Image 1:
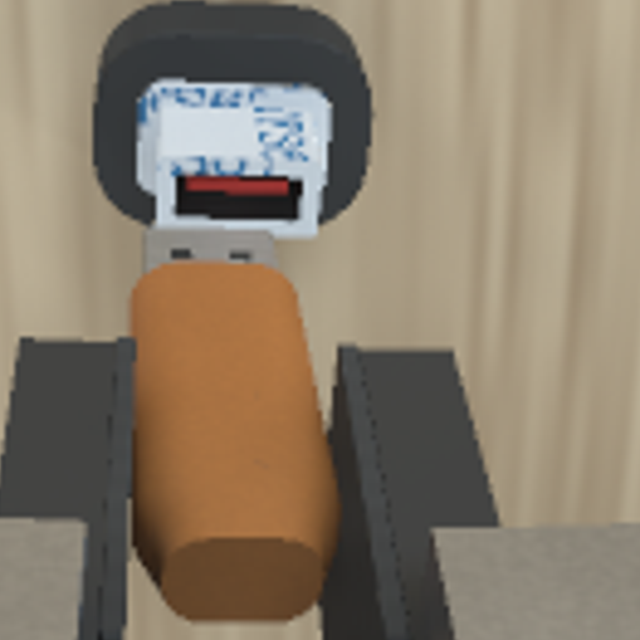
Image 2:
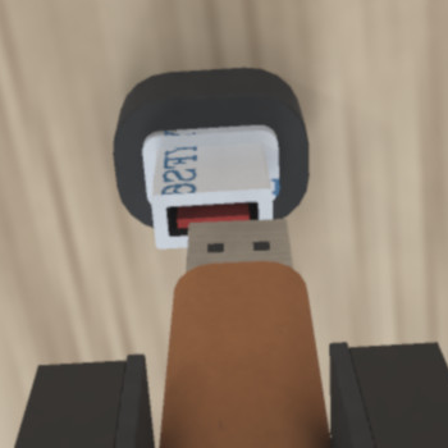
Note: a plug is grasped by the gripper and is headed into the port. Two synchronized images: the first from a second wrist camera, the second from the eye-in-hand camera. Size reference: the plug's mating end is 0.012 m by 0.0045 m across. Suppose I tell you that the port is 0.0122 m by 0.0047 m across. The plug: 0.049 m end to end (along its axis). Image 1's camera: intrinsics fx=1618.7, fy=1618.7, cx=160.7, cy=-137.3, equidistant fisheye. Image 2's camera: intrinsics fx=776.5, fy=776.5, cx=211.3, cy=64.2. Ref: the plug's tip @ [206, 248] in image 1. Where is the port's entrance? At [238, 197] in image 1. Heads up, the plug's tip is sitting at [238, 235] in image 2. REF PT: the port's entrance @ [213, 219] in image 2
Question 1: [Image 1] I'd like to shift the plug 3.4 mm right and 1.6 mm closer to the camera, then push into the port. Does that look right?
Yes. It's already straight, so go ahead.

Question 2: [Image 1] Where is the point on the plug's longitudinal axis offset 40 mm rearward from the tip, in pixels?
[233, 500]

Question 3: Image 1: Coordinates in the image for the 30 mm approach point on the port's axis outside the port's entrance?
[253, 356]

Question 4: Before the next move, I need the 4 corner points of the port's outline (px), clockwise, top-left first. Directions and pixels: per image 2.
[165, 206], [258, 201], [259, 231], [168, 237]

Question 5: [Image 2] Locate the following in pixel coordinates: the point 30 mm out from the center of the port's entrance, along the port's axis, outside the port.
[217, 390]

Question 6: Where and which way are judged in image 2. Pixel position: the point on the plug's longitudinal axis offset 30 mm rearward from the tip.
[244, 432]

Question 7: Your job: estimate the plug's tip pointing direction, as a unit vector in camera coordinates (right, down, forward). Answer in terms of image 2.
[0.02, -0.37, 0.93]

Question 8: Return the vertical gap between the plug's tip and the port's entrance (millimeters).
7.1 mm

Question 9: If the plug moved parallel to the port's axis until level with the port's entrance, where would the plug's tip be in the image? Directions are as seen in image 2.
[236, 204]

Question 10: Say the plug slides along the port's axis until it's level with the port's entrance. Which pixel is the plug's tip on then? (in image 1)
[204, 215]
